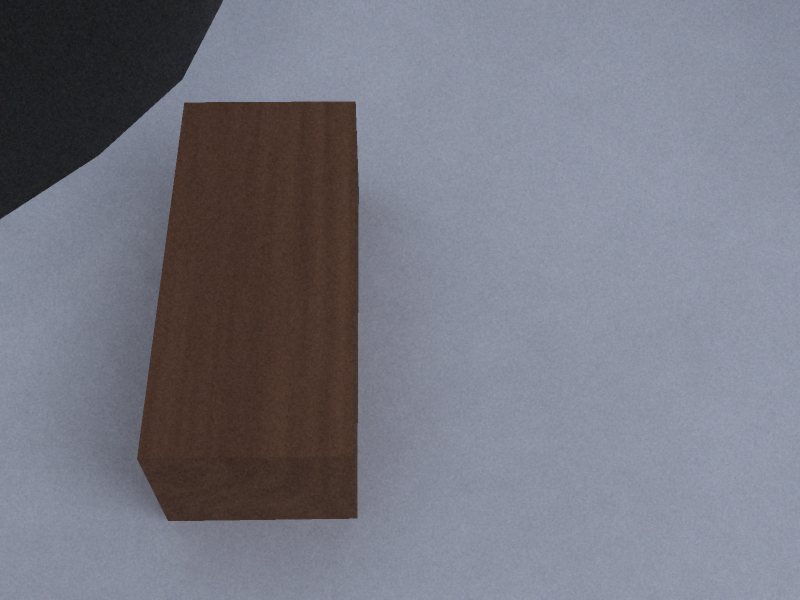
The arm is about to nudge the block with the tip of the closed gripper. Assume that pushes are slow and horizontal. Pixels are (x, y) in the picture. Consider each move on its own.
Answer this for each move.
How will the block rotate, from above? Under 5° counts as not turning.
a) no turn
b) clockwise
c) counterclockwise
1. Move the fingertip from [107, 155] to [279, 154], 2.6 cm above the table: b
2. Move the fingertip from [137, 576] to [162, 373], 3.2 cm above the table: b
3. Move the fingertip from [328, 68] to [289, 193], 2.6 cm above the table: a
